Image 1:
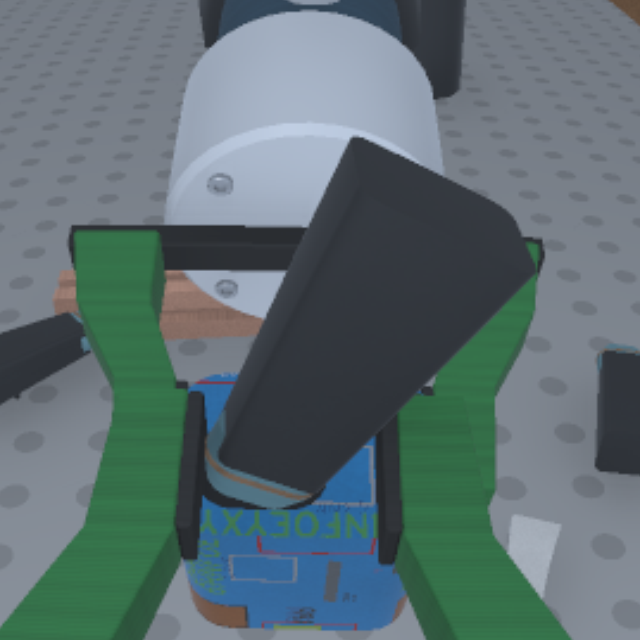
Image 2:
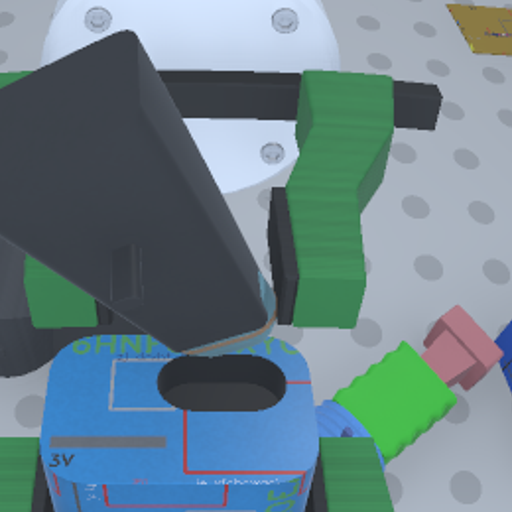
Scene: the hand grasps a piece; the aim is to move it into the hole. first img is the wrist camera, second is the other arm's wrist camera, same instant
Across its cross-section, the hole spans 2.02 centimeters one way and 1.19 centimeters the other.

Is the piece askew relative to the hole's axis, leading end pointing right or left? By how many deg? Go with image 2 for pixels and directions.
Right, 25 deg
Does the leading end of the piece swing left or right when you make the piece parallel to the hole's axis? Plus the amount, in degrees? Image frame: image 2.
Left, 25 deg
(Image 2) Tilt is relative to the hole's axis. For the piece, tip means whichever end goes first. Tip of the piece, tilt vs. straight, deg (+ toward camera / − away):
-18°
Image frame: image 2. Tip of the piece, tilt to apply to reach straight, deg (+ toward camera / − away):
18°
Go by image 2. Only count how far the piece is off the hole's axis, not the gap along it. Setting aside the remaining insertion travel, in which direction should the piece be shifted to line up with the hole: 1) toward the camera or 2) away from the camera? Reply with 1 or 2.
1
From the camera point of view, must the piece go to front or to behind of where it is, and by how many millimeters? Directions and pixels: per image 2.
To front, 5.2 mm
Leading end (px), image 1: (247, 484)
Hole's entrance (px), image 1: (261, 474)
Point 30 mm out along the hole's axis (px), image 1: (258, 357)
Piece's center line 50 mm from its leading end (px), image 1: (436, 214)
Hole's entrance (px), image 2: (222, 381)
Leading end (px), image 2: (234, 331)
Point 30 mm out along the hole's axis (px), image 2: (231, 225)
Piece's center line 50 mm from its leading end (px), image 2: (47, 124)
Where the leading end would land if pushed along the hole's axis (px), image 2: (232, 358)
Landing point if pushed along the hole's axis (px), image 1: (248, 503)
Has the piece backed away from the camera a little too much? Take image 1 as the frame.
No
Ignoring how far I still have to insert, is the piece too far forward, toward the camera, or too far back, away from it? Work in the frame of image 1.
It's too far forward.
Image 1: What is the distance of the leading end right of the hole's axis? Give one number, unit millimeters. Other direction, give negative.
-2.1
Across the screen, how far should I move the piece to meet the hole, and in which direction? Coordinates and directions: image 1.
2.1 mm to the right
